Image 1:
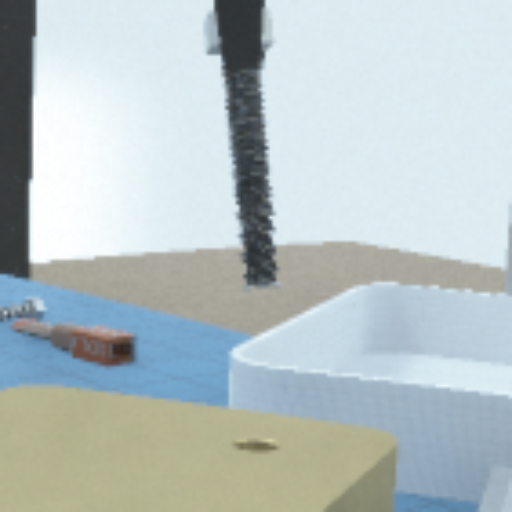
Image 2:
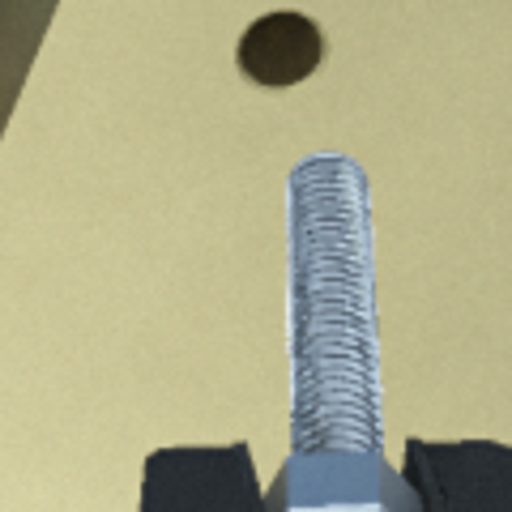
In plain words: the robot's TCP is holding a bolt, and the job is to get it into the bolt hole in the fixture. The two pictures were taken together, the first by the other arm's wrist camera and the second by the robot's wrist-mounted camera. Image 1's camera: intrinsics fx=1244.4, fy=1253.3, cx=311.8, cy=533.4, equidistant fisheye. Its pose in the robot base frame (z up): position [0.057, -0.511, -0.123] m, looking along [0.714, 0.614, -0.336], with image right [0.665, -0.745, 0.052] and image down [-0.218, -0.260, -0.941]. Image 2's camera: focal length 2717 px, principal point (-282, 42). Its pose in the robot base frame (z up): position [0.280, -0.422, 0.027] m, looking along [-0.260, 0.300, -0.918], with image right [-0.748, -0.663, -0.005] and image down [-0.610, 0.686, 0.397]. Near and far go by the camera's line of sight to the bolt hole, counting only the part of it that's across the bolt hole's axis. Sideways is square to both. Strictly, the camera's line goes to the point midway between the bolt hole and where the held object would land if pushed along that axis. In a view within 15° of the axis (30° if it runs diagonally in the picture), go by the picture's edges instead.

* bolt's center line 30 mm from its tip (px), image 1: (243, 87)
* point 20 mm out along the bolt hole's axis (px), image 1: (261, 312)
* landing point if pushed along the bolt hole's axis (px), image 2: (269, 53)
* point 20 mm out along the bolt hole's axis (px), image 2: (332, 160)
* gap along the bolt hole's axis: 23.4 mm
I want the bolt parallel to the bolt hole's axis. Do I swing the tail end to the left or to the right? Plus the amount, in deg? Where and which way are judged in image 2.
right, 12°
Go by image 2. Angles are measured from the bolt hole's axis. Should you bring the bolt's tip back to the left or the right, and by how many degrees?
The left, 12°
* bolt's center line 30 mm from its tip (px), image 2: (337, 448)
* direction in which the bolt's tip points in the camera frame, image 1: [0.09, 0.98, 0.18]
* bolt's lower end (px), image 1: (262, 288)
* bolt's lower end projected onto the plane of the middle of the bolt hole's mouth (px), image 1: (255, 442)
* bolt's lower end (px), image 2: (327, 182)
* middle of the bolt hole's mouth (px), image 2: (282, 52)
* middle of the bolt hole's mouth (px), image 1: (256, 444)
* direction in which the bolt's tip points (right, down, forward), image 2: [0.17, -0.52, 0.84]
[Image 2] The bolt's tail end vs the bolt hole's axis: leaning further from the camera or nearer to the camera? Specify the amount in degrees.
further, 3°
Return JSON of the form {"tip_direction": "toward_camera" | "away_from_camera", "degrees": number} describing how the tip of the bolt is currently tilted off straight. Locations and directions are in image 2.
{"tip_direction": "toward_camera", "degrees": 3}
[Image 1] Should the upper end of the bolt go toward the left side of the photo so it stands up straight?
No
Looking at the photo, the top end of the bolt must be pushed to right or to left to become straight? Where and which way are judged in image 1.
right
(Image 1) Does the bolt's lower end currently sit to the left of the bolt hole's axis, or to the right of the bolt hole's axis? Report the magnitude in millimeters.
left, 0.1 mm
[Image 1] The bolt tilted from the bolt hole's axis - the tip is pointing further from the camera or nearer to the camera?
nearer
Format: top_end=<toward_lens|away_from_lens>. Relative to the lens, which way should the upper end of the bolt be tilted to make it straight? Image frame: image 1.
top_end=toward_lens
